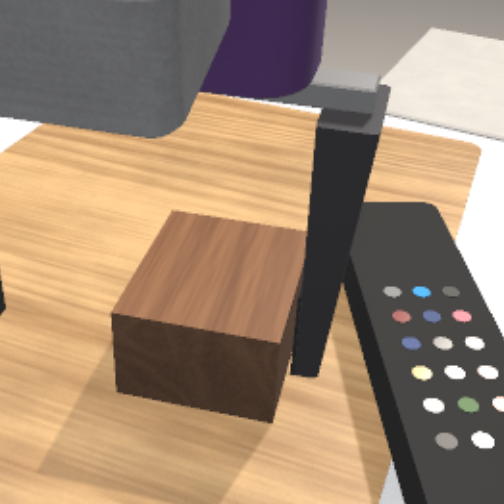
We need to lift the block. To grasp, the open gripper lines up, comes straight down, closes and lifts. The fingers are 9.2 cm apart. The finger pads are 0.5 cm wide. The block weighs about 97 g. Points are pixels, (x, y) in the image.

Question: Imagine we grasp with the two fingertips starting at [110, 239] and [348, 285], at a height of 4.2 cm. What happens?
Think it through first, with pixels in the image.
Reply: Way in: clear.
Between the pads: nothing. They close 0.4 cm short of it.
Answer: The fingers miss it, and close on air.
